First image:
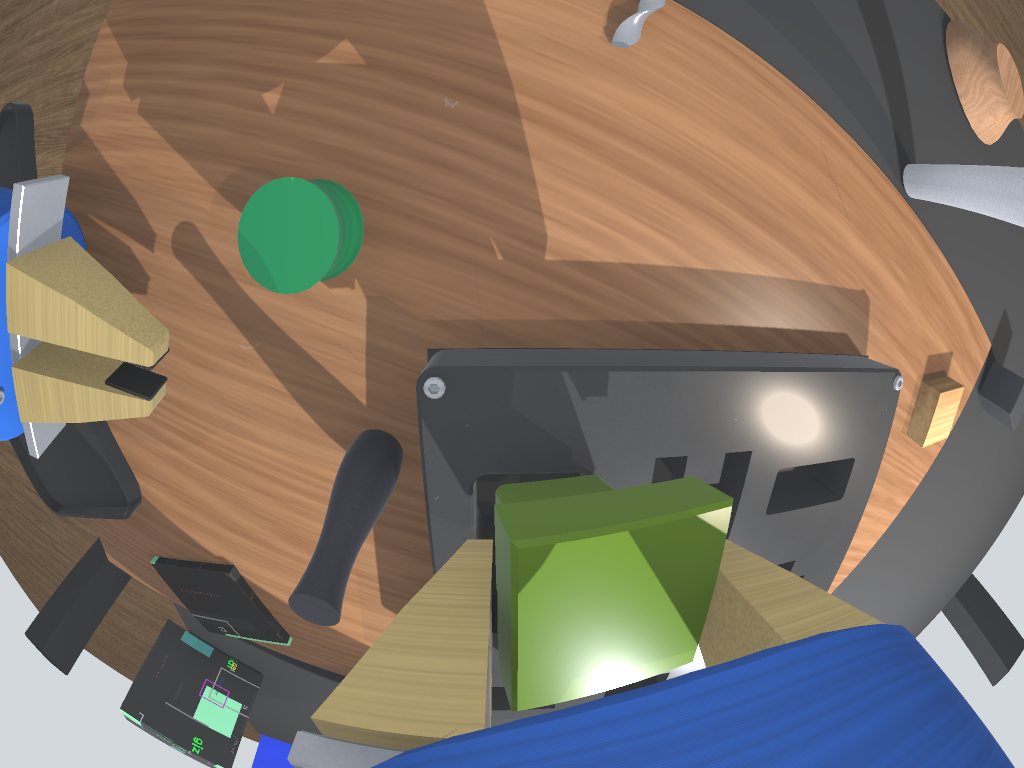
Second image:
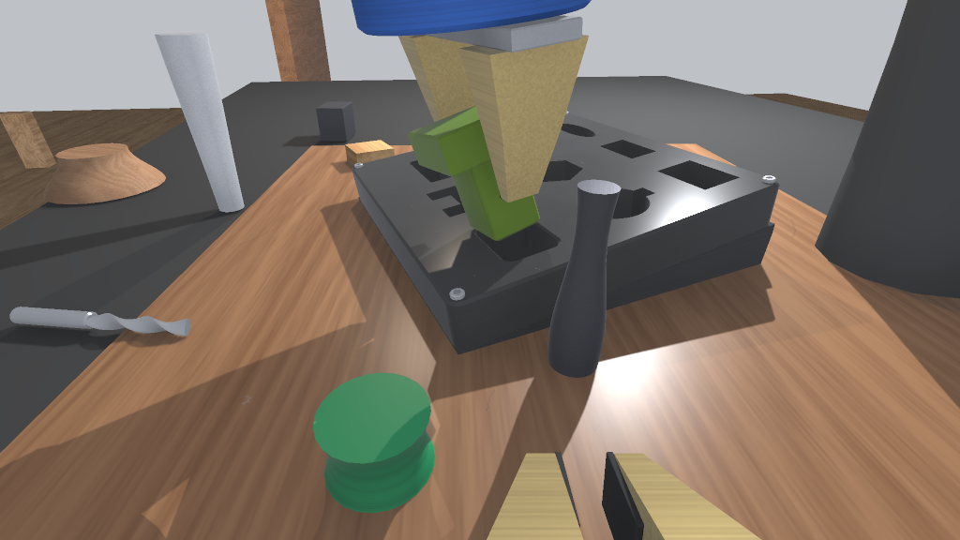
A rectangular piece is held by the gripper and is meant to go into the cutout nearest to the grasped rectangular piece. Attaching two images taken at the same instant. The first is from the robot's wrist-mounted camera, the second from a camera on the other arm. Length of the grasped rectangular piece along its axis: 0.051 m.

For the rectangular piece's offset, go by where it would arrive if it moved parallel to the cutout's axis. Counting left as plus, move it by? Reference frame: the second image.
-5 mm
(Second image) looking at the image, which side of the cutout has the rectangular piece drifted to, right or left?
left
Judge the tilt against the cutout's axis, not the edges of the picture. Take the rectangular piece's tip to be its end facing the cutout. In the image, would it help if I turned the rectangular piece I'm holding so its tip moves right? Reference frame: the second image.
No
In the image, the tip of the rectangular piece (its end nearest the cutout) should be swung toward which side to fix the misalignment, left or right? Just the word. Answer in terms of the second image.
left
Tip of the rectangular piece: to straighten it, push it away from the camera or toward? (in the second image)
Away
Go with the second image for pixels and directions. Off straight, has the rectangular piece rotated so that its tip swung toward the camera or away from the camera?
Toward the camera
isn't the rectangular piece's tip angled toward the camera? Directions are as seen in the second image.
yes
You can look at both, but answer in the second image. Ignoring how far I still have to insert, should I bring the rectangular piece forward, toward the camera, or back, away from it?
I should bring it forward.
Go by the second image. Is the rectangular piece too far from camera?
Yes
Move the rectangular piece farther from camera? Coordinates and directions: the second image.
No
